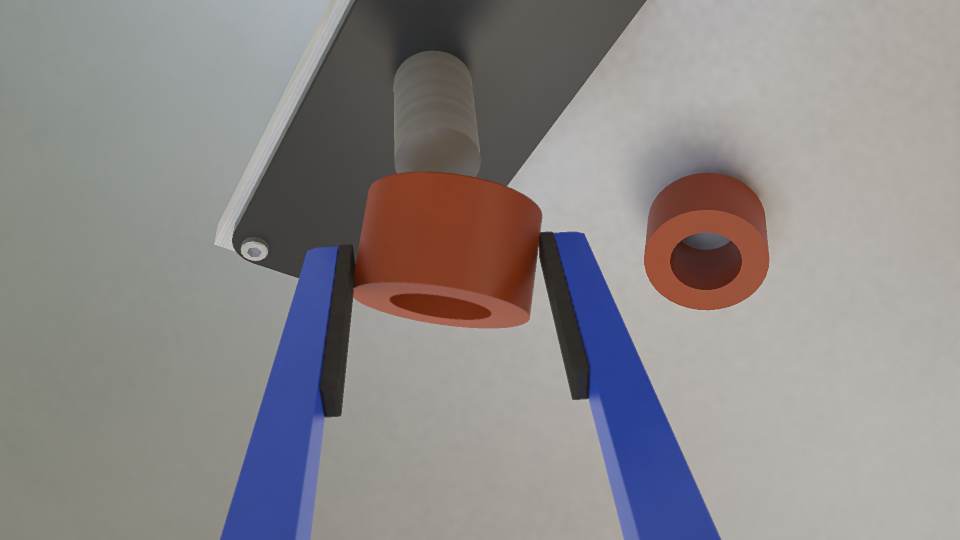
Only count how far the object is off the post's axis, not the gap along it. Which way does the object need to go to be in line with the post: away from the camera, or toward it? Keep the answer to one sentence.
It needs to go away from the camera.
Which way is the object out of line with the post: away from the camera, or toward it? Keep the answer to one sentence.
It is out of line toward the camera.
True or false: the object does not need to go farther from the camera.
False
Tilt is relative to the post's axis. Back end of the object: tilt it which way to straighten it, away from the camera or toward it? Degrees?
Toward the camera, 30°
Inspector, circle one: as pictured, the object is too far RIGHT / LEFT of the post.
Right
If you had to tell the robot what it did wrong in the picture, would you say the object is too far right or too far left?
I'd say it's too far right.
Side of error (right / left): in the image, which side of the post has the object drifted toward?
Right
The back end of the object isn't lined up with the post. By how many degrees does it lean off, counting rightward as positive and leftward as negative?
-12°
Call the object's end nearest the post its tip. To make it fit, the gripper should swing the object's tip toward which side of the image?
Left
